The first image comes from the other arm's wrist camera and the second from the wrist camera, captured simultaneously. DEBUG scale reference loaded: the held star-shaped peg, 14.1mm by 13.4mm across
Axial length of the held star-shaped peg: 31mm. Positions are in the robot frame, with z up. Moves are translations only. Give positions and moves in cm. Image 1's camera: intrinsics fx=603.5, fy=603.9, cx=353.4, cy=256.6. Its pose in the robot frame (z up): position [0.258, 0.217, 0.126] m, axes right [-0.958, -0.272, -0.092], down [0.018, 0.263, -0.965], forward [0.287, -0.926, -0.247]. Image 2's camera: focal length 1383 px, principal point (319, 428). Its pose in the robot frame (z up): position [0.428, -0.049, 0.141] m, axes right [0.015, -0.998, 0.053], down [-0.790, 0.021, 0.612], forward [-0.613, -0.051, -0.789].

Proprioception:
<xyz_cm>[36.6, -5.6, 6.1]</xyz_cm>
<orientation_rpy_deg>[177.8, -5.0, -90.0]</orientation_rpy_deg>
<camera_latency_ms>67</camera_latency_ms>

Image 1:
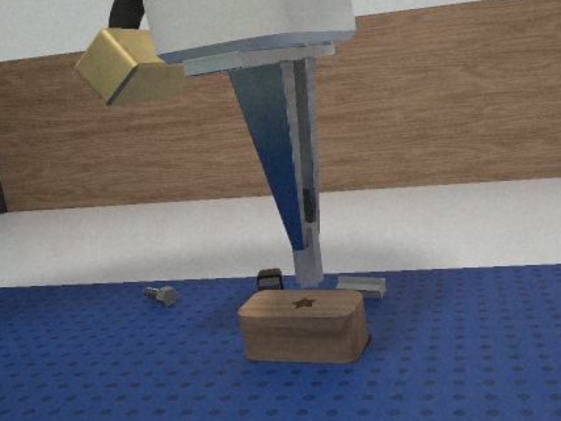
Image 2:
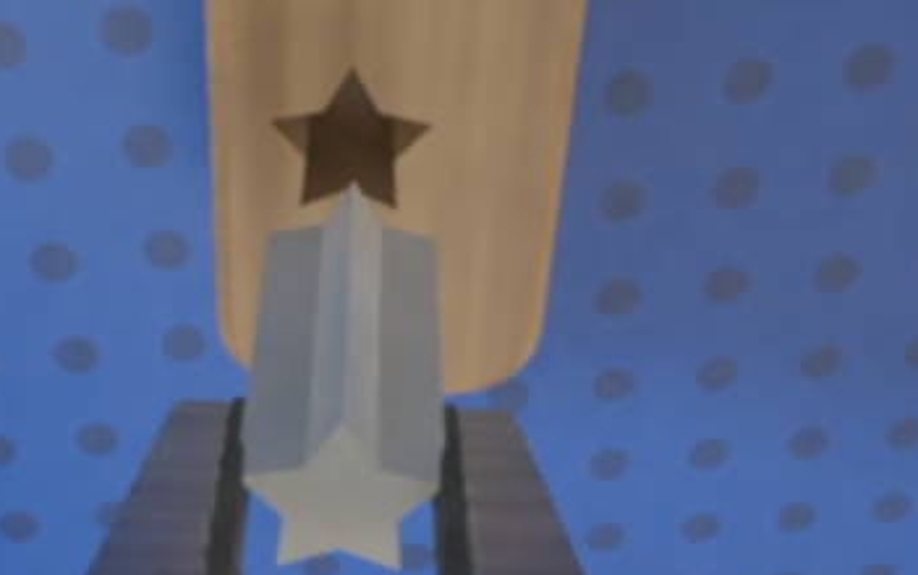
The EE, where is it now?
[36.6, -5.6, 6.1]
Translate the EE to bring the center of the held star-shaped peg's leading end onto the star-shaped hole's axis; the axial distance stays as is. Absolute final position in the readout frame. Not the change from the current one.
[37.1, -5.6, 6.1]
